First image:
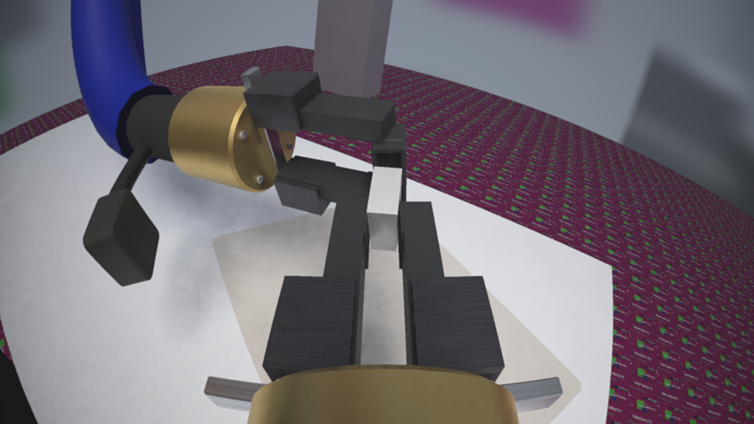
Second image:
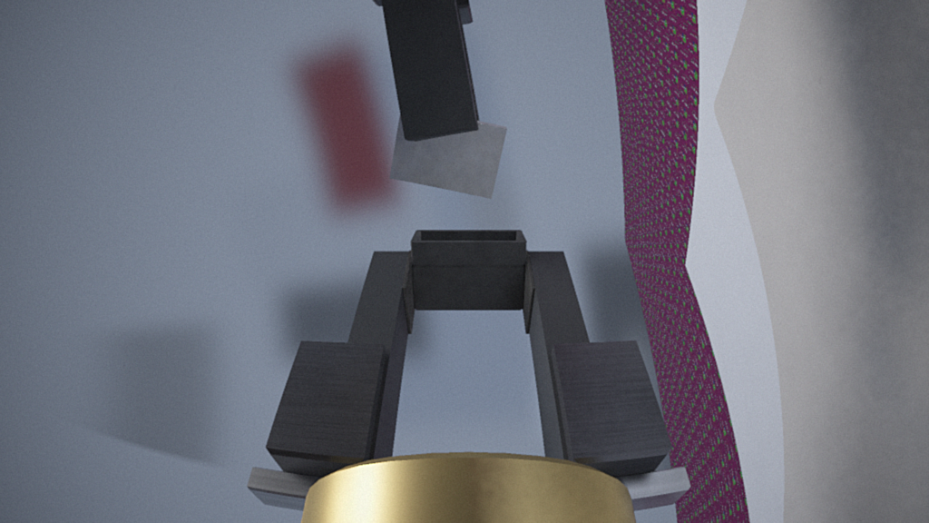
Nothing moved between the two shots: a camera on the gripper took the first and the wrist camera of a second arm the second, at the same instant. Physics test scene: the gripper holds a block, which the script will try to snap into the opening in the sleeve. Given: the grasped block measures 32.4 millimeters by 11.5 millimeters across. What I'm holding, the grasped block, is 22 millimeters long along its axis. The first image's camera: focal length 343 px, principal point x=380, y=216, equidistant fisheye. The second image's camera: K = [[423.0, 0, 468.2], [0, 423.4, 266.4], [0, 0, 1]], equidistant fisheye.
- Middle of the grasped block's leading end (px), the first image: x=388, y=190
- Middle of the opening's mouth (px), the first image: x=389, y=179
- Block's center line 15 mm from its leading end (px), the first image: x=384, y=219
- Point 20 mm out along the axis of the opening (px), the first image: x=388, y=208
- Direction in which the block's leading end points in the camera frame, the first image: [0.11, -0.86, 0.51]
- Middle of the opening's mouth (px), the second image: x=468, y=235
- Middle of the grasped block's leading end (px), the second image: x=442, y=184
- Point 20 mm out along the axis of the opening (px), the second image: x=468, y=175
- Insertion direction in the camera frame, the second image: [0.00, 0.94, 0.33]
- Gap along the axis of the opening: 0.0169 m
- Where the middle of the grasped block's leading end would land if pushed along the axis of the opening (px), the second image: x=443, y=235
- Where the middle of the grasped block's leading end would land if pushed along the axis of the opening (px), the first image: x=389, y=166
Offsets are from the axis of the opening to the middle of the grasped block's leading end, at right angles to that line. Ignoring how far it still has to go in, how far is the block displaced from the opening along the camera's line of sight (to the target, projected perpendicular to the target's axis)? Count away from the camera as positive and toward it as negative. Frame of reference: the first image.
-8.4 mm
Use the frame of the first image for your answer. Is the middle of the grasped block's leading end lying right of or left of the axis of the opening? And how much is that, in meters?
Left, 0.0004 m
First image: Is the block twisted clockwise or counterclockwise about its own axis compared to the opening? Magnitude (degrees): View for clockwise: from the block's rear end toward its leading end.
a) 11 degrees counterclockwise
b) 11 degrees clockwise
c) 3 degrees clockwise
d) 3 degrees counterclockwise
c
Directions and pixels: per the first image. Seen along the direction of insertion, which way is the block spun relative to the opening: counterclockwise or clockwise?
It's spun clockwise.
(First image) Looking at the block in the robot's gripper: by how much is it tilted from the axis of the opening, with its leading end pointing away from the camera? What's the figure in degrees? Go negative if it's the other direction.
-12
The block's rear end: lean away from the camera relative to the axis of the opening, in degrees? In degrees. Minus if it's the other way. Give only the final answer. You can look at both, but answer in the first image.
+12
